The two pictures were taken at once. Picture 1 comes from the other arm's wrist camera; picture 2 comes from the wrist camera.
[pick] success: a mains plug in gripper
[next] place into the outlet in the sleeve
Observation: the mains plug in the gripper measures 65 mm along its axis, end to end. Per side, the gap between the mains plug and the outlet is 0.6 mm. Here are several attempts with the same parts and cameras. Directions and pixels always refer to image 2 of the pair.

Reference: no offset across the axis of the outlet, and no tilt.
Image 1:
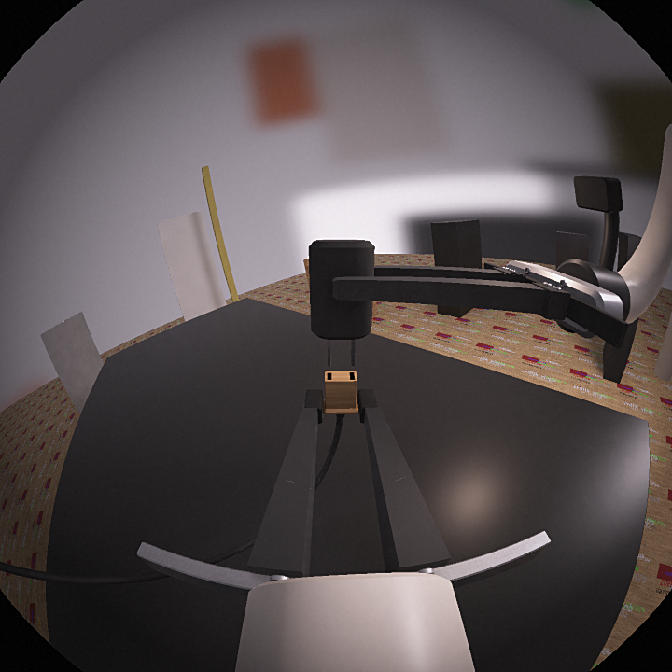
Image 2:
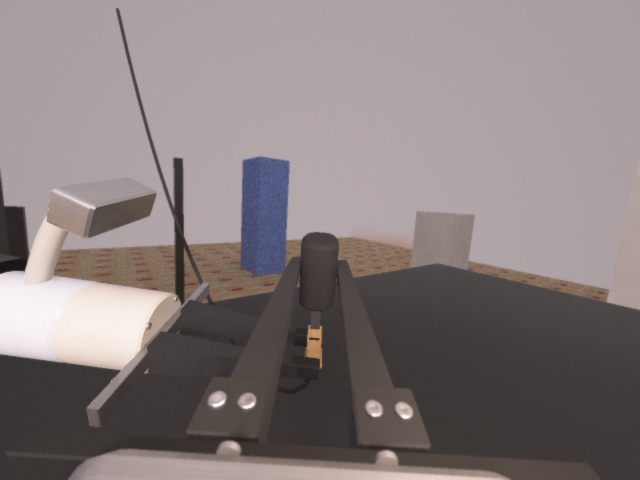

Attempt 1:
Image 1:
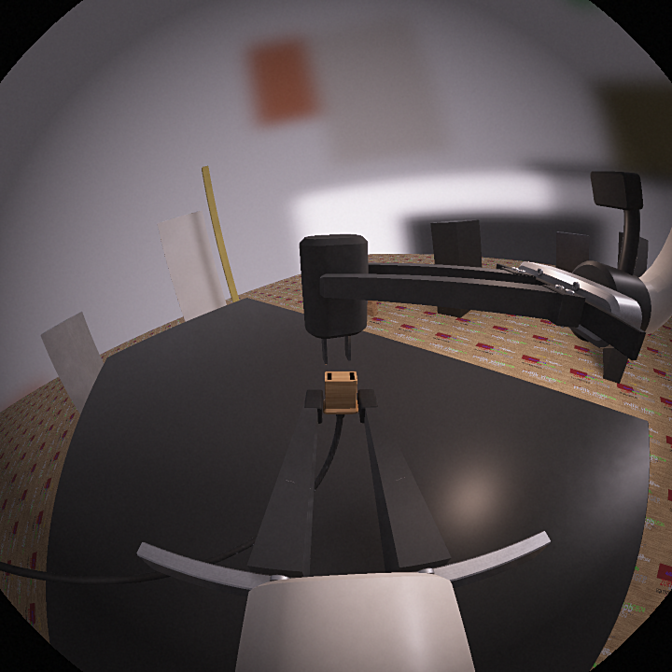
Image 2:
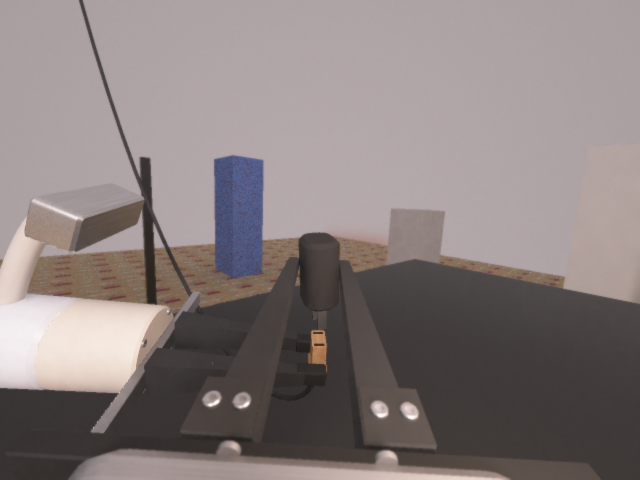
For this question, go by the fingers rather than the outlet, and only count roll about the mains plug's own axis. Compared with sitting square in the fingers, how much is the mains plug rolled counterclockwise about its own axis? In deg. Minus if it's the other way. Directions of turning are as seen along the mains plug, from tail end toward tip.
18

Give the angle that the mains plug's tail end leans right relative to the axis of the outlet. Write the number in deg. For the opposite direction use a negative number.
-4

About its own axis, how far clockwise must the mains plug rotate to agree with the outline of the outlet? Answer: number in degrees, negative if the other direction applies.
13

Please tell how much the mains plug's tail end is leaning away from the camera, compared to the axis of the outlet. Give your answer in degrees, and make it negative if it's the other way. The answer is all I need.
1
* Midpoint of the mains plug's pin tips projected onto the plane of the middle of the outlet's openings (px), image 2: (318, 336)

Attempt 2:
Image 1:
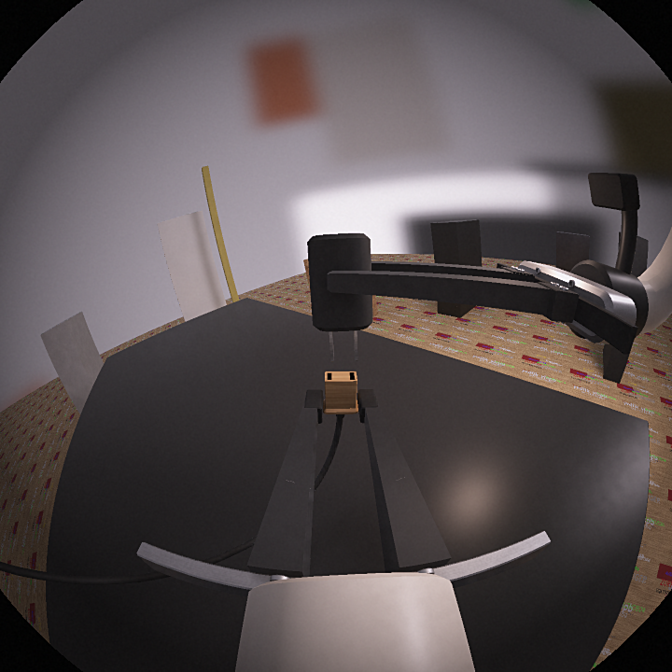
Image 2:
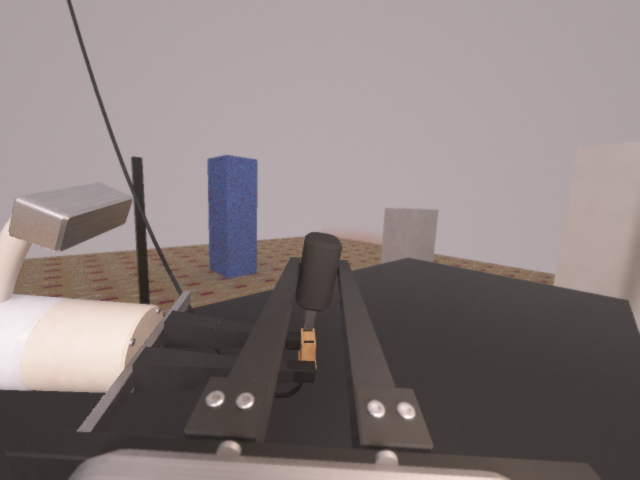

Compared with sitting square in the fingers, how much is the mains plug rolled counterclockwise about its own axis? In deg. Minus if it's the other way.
5

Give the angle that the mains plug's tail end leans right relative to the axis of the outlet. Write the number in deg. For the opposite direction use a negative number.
7

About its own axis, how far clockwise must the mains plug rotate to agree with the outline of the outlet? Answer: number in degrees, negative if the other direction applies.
-2

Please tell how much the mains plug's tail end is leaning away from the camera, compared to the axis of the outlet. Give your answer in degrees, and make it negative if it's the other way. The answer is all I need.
3
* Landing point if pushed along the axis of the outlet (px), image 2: (307, 337)

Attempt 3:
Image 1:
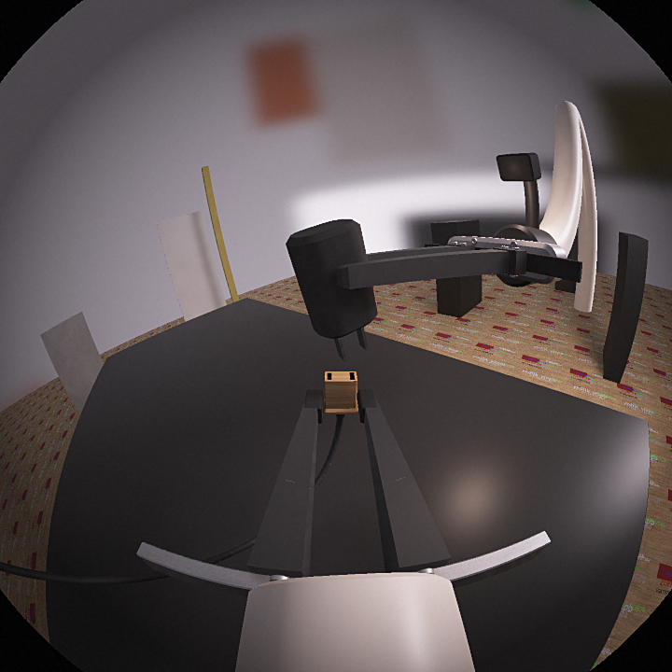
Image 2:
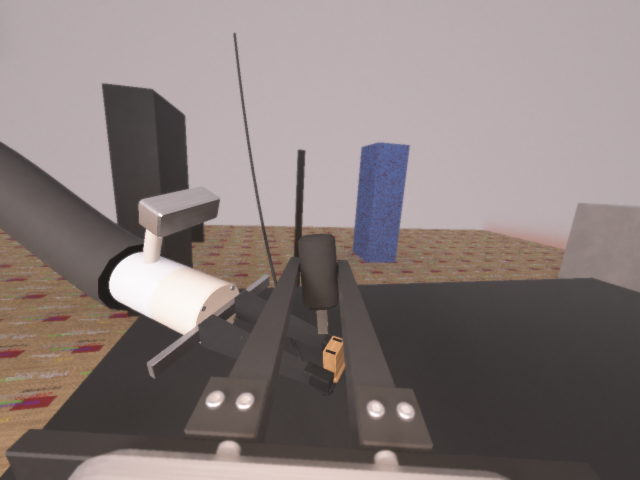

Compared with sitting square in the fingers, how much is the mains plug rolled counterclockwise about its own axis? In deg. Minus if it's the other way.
-2

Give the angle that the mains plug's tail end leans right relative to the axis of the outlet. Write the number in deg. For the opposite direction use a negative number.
-3

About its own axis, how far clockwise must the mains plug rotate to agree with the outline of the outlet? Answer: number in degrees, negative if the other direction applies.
25

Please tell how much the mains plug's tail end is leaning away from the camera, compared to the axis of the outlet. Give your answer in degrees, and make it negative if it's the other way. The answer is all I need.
16
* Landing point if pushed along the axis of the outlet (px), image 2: (323, 349)

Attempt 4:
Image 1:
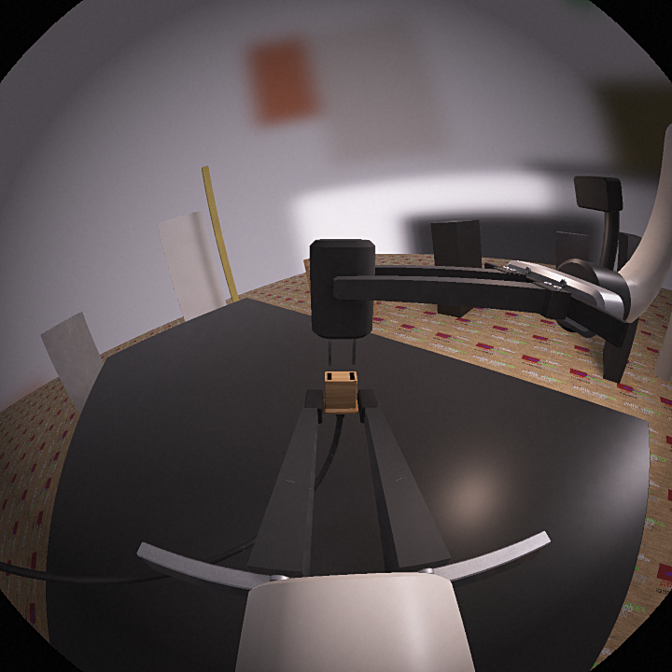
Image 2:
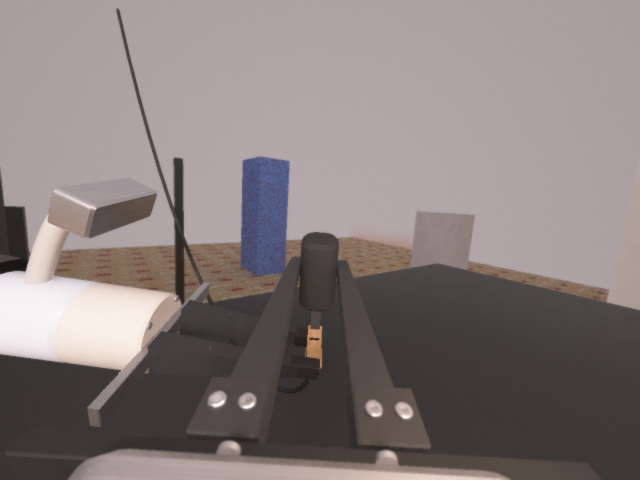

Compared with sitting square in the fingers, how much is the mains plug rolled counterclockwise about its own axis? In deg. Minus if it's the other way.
0

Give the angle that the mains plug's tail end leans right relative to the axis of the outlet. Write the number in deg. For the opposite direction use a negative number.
0

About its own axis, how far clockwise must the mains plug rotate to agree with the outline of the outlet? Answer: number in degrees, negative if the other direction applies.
0

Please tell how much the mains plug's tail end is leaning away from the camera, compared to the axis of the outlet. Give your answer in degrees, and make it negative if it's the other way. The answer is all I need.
0
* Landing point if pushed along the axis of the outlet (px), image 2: (314, 333)

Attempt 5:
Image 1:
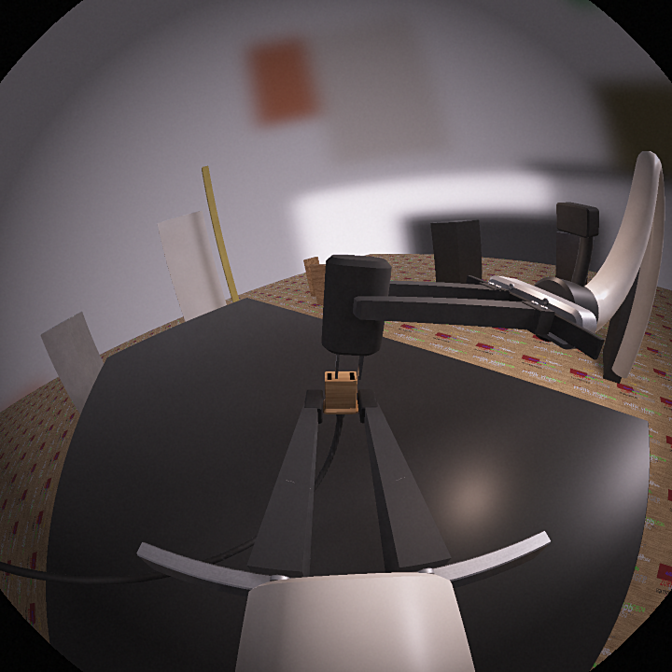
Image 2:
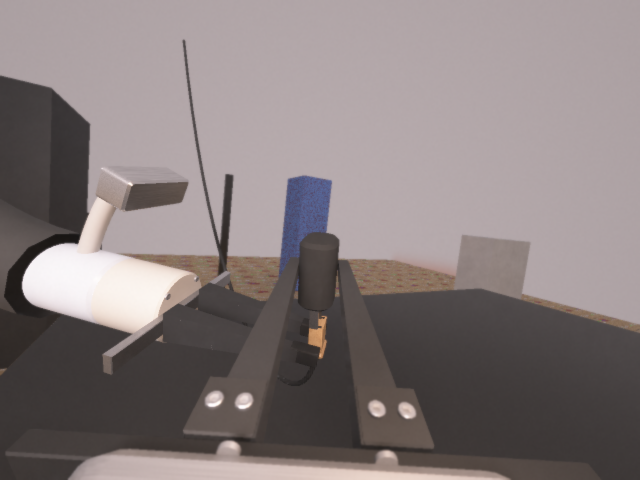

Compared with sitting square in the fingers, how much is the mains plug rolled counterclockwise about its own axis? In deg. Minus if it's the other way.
-10

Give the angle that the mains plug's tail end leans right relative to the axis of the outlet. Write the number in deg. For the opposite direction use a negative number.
-1

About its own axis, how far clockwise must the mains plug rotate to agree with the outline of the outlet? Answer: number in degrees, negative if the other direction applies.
-1

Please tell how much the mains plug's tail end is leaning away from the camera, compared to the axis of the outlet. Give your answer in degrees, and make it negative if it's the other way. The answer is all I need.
-4
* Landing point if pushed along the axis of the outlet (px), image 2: (315, 324)
